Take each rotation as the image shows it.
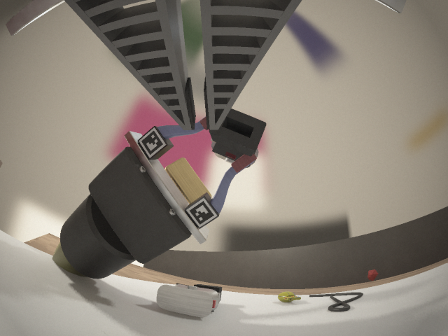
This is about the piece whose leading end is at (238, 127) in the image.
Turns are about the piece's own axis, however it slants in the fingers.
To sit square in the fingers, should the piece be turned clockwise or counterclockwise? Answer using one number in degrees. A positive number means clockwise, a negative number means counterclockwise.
31

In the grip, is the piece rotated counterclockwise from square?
Yes

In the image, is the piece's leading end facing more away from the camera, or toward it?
Toward
